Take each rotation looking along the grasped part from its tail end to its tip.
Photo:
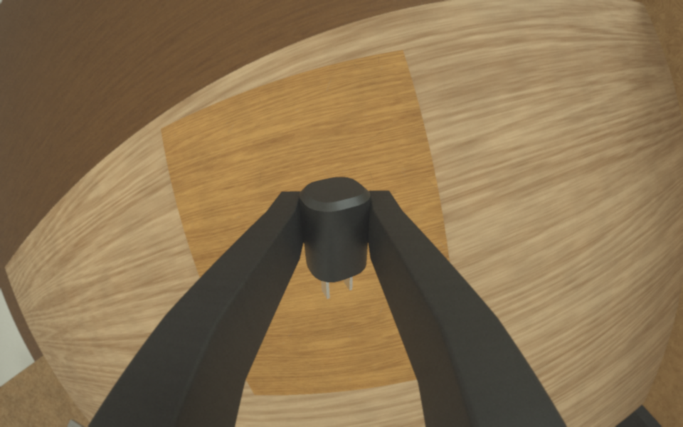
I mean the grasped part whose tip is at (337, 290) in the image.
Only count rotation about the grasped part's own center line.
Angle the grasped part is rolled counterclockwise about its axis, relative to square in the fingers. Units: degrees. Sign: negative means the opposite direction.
+27
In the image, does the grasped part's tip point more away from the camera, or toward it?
Away
